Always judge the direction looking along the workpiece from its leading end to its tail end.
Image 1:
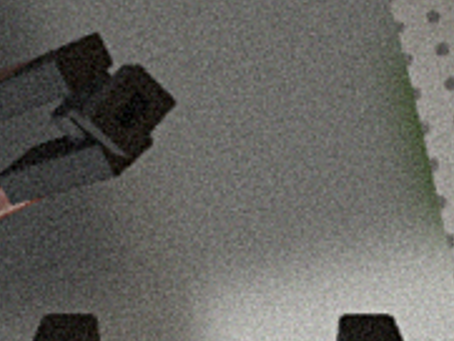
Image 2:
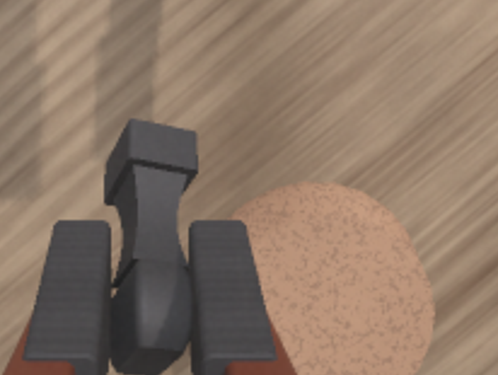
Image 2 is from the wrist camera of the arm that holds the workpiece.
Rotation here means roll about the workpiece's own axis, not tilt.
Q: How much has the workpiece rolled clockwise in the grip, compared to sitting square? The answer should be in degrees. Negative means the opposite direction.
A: -19
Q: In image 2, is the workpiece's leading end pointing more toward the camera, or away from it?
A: away
